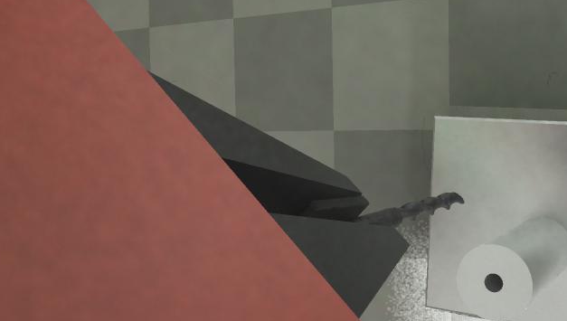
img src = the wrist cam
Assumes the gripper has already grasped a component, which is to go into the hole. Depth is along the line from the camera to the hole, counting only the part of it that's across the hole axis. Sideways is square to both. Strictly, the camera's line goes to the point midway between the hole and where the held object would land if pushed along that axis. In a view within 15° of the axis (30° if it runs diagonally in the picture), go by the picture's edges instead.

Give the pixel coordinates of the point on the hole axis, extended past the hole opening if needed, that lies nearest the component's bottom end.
(488, 286)
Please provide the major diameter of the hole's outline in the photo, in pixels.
20 px
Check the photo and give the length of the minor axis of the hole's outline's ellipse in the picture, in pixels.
18 px
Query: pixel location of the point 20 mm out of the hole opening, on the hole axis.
(461, 307)
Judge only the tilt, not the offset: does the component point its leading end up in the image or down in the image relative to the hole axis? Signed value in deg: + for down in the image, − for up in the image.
0
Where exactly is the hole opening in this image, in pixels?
(493, 282)
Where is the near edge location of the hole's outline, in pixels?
(501, 279)
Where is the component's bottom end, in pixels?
(457, 198)
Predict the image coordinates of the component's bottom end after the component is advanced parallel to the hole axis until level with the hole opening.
(463, 196)
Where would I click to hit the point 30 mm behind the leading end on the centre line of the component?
(395, 217)
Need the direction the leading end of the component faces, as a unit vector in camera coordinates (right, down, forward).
[0.47, -0.05, 0.88]
